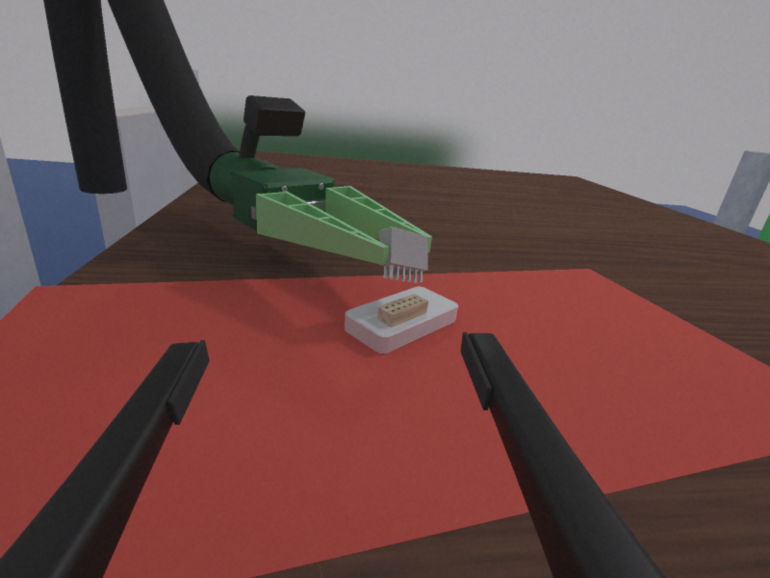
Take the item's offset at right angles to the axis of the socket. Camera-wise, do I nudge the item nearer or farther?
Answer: nearer

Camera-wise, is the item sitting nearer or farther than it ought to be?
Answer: farther

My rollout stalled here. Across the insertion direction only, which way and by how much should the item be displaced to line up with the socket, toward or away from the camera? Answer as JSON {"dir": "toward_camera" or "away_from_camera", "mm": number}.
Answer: {"dir": "toward_camera", "mm": 3.6}

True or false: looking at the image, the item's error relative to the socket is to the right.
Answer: False

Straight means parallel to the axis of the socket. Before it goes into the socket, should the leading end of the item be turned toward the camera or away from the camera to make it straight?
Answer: away

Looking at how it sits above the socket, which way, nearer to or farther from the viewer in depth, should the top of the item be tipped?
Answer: Toward the viewer

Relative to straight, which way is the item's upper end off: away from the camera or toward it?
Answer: Its upper end is off away from the camera.

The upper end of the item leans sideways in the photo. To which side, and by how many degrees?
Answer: Left, 6°
